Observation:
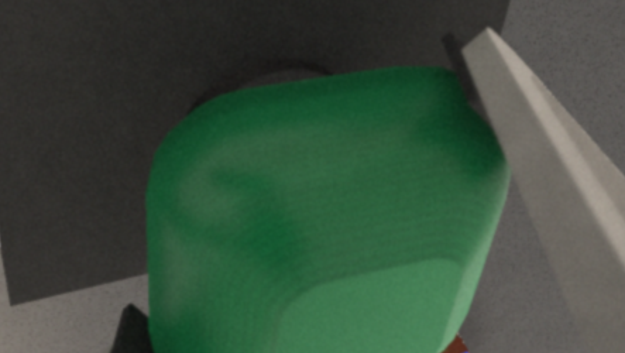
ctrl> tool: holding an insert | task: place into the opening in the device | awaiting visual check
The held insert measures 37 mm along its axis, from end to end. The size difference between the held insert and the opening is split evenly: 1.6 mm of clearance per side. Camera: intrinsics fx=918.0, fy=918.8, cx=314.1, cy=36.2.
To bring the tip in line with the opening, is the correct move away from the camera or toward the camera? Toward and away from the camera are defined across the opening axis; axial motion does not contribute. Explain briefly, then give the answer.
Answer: Tip at (277, 128), opening at (264, 128)
Gap along the axis ≈ 2.5 mm
Pushed straight in, it lands at (271, 117)
Its miss has a component of 6.9 px toward the camera
Scale that way ≈ 4.48 px/mm
Offset = 6.9 / 4.48 = 1.5 mm
Answer: Away

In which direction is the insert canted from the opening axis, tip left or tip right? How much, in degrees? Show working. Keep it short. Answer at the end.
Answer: Tip at (277, 128)
30 mm back along its center line: (346, 291)
If it were straight, that would be at (355, 286)
The difference has a component of 9.5 px left
At about 7.97 px/mm, that's 9.5 / 7.97 = 1.2 mm
Its rear end leans asin(1.2 / 30) = 2° that way, so its tip points right
Answer: Right, 2 deg

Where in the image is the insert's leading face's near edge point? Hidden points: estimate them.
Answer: (254, 79)

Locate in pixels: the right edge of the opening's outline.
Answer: (343, 89)

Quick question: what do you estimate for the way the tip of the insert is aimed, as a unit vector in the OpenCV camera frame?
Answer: [-0.32, -0.61, 0.72]

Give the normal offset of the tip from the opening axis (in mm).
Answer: 2.4 mm
